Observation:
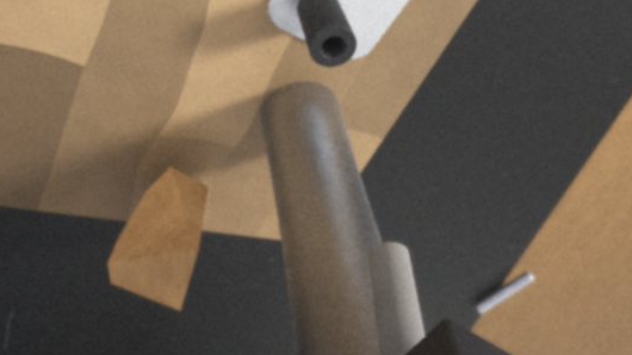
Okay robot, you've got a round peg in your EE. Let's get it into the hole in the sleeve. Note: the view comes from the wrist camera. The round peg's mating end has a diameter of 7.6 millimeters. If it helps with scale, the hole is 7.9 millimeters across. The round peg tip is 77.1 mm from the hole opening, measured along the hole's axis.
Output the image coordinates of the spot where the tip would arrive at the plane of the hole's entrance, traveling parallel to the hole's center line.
(315, 38)

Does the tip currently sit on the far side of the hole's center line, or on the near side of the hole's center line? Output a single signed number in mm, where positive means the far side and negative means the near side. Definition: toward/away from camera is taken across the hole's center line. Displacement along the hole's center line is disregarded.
-5.3

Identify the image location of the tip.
(387, 249)

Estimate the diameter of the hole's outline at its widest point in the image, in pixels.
25

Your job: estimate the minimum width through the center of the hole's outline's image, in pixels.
21

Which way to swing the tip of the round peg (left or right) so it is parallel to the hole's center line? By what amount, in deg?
9 degrees left

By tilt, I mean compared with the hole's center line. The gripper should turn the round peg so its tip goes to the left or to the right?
So the tip goes to the left.

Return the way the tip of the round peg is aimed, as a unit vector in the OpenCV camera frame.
[-0.11, -0.60, 0.79]

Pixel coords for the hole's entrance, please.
(333, 47)

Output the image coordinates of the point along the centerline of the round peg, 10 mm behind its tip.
(395, 302)

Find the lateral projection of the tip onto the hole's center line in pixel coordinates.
(414, 255)
